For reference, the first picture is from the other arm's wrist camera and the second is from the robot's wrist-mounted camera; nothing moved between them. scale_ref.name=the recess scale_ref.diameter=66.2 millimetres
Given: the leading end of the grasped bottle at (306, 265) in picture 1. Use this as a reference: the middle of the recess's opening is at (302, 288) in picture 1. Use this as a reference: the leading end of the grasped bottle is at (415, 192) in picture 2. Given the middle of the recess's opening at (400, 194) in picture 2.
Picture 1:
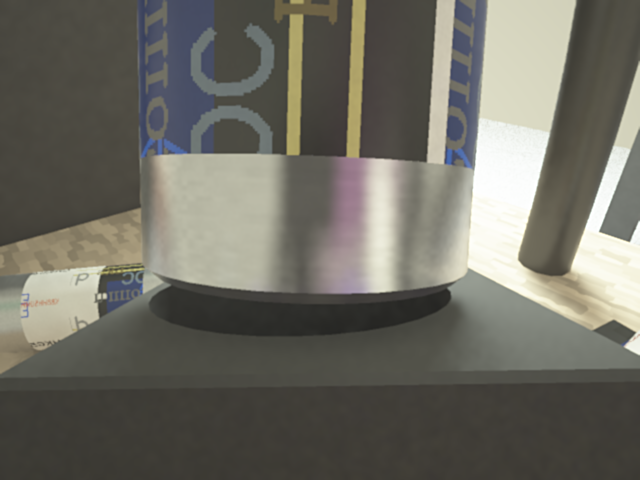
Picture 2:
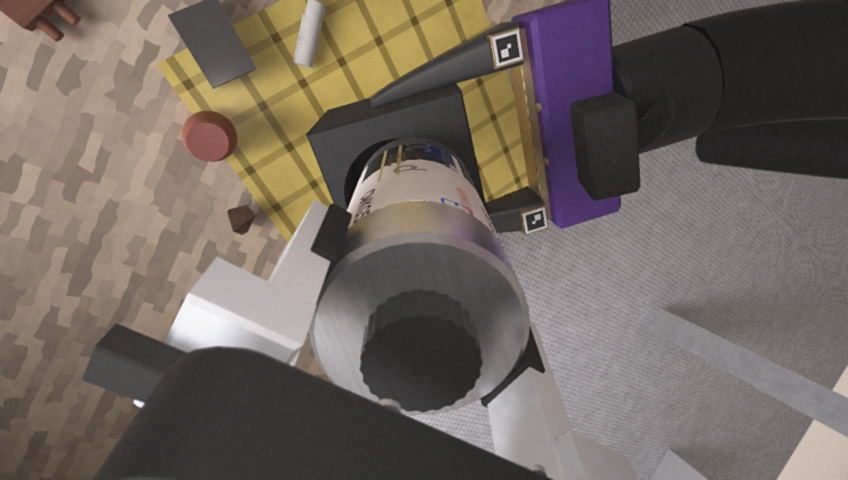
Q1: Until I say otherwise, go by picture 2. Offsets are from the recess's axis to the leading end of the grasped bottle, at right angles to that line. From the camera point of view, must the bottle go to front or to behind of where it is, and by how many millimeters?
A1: To behind, 3.8 mm
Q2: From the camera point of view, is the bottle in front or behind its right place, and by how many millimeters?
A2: In front, 3.8 mm
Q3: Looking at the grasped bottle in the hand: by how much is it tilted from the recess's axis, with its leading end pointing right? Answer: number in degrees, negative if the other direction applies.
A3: 0
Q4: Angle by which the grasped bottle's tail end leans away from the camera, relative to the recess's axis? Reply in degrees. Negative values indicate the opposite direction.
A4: -3
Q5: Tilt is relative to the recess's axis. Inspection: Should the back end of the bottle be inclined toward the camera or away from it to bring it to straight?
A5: The back end should be inclined 3° away from the camera.
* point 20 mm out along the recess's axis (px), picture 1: (300, 201)
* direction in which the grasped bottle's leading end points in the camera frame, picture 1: [-0.03, 0.99, 0.12]
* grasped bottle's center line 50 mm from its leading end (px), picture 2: (416, 225)
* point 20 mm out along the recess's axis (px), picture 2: (400, 207)
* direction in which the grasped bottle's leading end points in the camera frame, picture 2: [-0.03, -0.41, 0.91]
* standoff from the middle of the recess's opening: 6.8 mm
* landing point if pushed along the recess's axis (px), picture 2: (414, 188)
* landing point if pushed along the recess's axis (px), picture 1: (307, 297)
